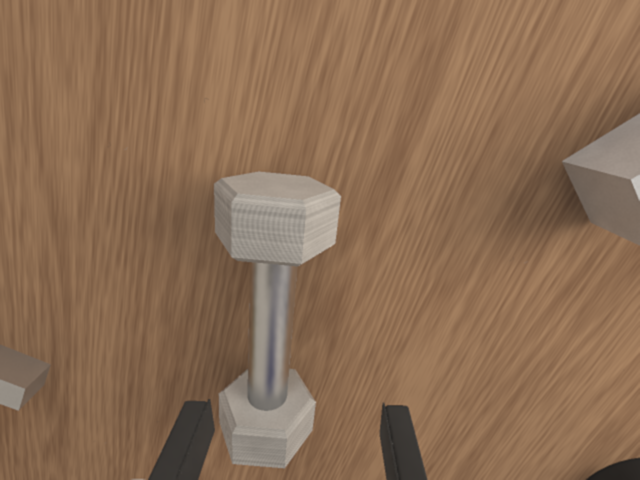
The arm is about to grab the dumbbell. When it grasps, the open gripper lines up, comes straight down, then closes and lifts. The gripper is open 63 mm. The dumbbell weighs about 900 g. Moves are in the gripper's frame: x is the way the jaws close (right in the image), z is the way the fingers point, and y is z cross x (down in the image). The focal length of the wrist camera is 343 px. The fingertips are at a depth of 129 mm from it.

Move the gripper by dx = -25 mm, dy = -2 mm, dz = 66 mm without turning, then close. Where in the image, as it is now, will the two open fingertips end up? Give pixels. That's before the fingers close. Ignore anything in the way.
(204, 309) and (317, 311)

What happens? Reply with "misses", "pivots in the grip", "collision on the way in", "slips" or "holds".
holds

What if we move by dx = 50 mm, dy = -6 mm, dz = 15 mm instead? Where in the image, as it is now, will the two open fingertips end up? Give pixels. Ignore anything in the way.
(344, 374) and (500, 378)

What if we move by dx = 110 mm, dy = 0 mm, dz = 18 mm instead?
(486, 383) and (638, 386)

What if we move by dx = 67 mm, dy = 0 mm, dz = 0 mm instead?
(392, 418) and (563, 422)

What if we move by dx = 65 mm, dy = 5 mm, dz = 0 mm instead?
(385, 428) and (553, 432)

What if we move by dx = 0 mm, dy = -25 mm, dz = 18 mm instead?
(219, 330) and (379, 333)

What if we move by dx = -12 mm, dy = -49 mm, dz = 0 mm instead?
(158, 301) and (353, 305)

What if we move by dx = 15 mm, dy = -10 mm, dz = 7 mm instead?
(253, 381) and (419, 384)

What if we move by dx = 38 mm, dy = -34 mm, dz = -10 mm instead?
(314, 364) and (520, 369)
